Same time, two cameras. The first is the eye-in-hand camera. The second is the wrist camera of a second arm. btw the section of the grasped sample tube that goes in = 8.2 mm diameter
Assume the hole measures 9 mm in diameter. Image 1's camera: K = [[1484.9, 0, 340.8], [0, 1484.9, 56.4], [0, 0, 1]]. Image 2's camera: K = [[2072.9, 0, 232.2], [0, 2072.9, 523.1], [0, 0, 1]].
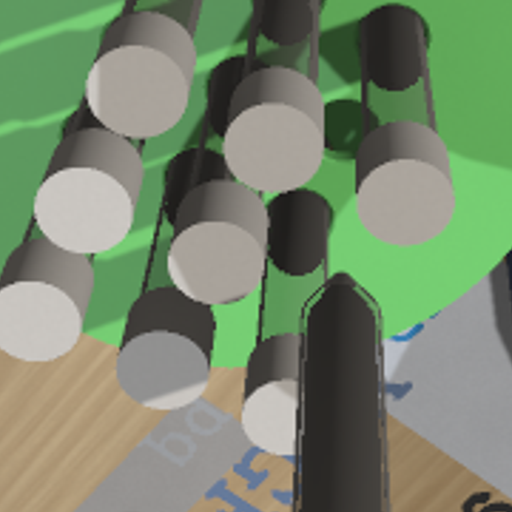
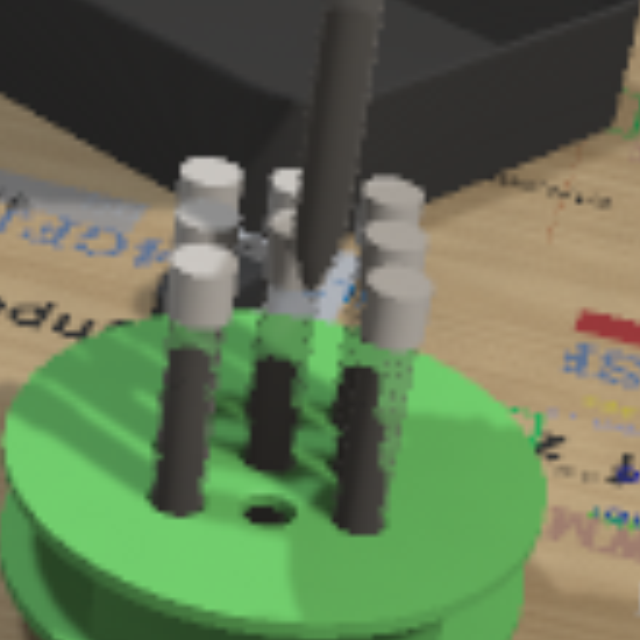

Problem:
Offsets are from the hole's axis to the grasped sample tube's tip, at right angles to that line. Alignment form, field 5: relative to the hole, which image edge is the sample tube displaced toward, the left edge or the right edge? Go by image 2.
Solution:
Right edge
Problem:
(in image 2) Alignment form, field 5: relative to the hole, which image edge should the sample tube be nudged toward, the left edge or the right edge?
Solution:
Left edge
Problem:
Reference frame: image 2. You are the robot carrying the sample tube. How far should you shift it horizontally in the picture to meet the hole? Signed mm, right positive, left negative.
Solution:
-1.4 mm
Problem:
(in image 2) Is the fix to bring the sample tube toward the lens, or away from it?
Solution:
Toward the lens, 1.2 mm.
